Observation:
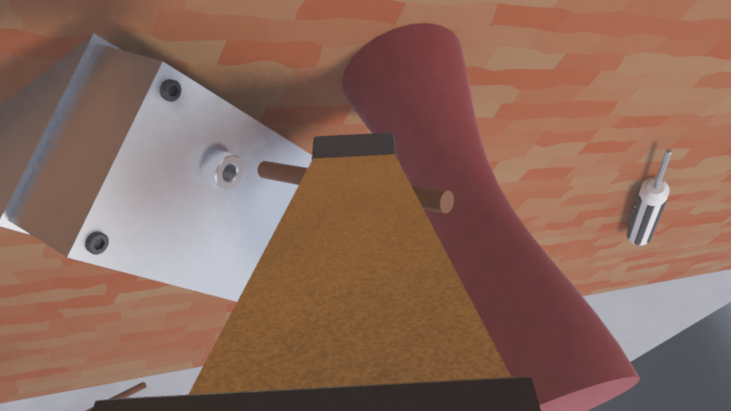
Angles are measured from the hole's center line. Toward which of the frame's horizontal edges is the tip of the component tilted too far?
Toward the bottom edge

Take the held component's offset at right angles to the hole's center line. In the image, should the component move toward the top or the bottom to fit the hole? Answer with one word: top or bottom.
bottom

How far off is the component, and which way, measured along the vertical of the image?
4 mm toward the top

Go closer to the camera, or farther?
Farther.

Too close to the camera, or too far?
Too close.

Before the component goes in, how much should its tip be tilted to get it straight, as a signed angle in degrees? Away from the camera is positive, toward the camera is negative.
-9°
